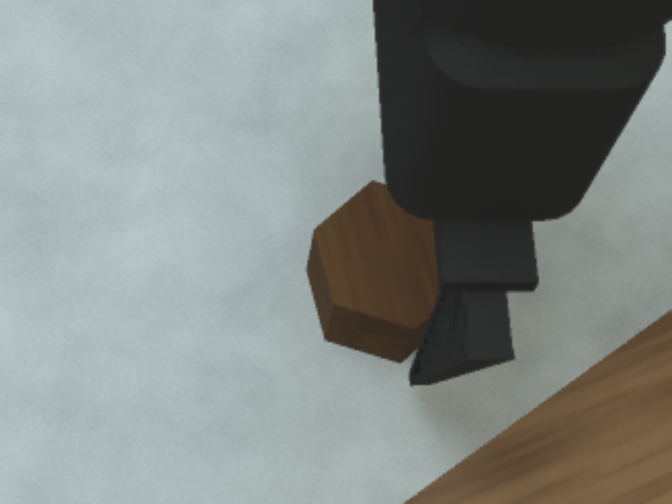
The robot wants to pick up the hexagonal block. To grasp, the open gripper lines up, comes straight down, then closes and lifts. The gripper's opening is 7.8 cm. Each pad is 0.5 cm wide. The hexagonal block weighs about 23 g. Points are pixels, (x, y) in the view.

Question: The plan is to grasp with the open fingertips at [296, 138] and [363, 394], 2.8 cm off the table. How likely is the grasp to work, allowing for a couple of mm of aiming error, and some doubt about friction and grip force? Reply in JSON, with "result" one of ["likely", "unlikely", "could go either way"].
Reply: {"result": "could go either way"}
